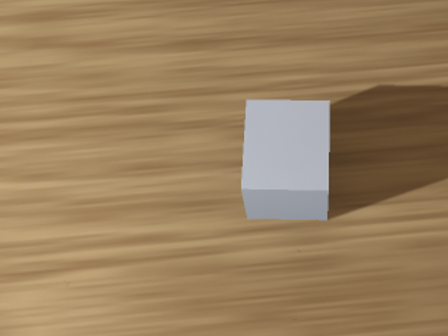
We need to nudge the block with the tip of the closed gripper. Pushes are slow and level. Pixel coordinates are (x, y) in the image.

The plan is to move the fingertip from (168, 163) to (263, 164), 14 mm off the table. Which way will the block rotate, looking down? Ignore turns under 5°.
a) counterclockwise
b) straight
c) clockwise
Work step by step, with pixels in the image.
In the image, it goes mostly right.
The center of mass is at (287, 161).
The push's line passes through the center of mass.
Pushing right, through the center of mass, slides it with almost no turn.
Answer: b
